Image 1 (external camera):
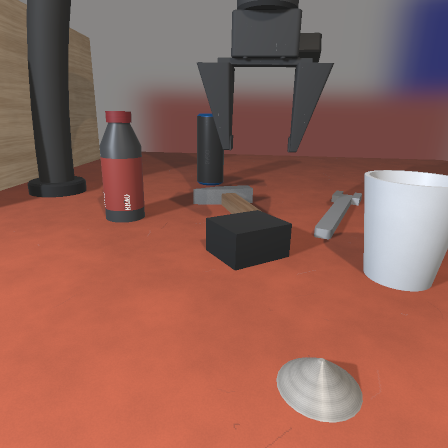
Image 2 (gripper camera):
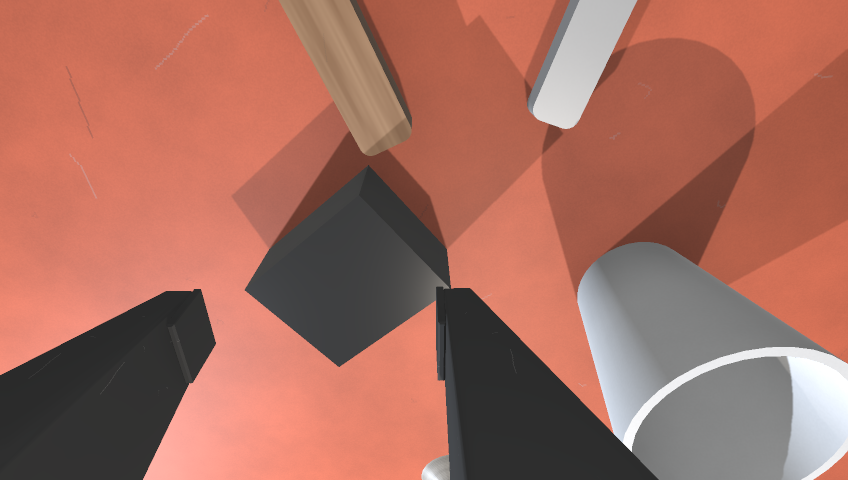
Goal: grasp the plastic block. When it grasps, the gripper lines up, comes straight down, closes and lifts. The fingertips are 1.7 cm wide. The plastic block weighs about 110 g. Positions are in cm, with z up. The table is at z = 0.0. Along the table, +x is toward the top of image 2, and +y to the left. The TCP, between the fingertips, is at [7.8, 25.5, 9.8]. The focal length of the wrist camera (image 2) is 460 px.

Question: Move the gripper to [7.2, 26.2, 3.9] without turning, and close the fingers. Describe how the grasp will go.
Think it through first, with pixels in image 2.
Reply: Open fingertips: [259, 229] and [411, 227]
Their height above the table: 3.9 cm
Way in: clear.
Between the pads: nothing. They close 0.4 cm short of it.
Answer: The fingers miss it, and close on air.
